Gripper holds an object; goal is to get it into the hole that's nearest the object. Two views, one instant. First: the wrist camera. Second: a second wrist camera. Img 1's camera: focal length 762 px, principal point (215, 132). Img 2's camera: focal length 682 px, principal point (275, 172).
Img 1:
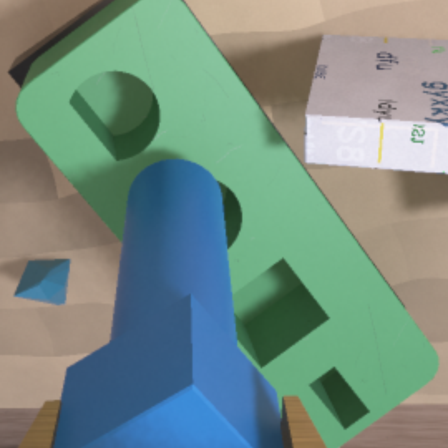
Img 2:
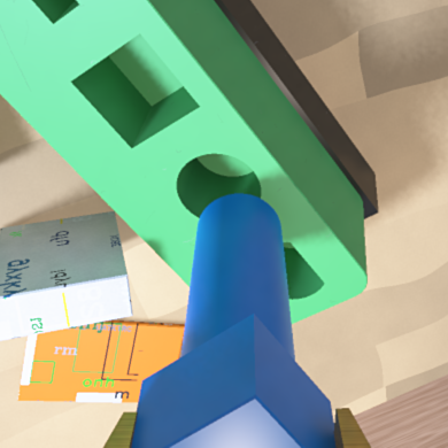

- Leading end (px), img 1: (174, 200)
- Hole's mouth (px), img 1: (197, 220)
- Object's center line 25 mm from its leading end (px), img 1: (174, 244)
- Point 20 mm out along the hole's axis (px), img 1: (206, 244)
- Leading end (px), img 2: (239, 231)
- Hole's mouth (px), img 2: (218, 189)
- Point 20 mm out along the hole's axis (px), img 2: (210, 225)
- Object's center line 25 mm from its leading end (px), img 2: (239, 270)
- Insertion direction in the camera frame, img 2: [0.07, -0.55, 0.83]
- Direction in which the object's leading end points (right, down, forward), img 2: [-0.04, -0.41, 0.91]
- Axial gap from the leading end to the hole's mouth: 9 mm
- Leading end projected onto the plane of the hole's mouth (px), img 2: (242, 215)
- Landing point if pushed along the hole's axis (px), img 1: (171, 191)

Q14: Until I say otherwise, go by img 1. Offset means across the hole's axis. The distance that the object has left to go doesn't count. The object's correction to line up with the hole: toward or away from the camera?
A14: Away

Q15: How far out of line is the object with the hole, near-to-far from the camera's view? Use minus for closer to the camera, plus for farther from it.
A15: -13 mm

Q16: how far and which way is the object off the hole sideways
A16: 5 mm left

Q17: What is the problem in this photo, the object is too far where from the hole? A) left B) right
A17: A

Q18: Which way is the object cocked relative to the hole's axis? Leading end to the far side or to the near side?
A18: Near side

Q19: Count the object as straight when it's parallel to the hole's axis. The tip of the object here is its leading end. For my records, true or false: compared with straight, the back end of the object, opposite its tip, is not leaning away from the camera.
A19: False

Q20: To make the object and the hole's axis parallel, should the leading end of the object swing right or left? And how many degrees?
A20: 9 deg left

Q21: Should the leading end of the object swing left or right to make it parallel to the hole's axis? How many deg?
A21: 9 deg left
